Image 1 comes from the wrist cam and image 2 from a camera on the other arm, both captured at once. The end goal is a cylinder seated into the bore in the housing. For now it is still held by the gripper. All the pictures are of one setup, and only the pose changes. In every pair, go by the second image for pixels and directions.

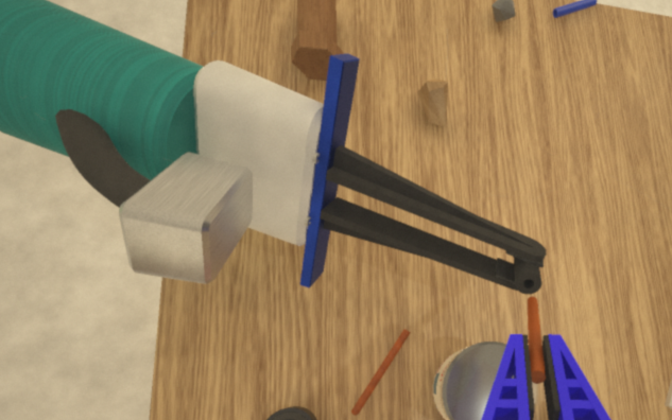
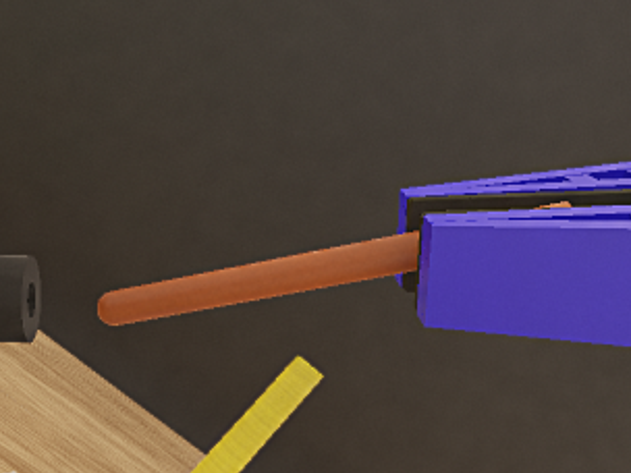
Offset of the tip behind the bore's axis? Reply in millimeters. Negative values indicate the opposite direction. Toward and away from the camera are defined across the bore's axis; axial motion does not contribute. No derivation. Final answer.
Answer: 2.0
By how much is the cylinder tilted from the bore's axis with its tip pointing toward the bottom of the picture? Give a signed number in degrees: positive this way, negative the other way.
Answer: 11
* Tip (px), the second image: [98, 311]
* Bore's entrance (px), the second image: [31, 299]

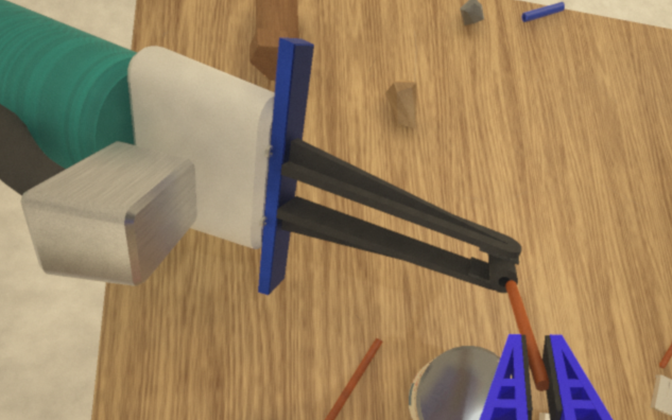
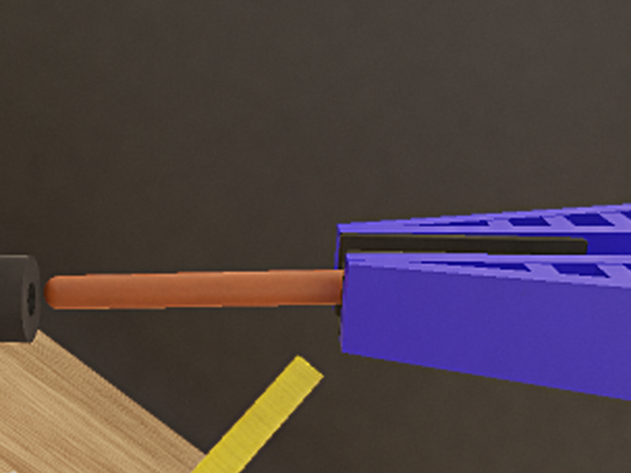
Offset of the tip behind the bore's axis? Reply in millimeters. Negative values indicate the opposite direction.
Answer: 2.7
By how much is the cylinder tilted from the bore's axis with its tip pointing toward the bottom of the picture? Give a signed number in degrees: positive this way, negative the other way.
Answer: 2
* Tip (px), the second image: [43, 293]
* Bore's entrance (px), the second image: [31, 299]
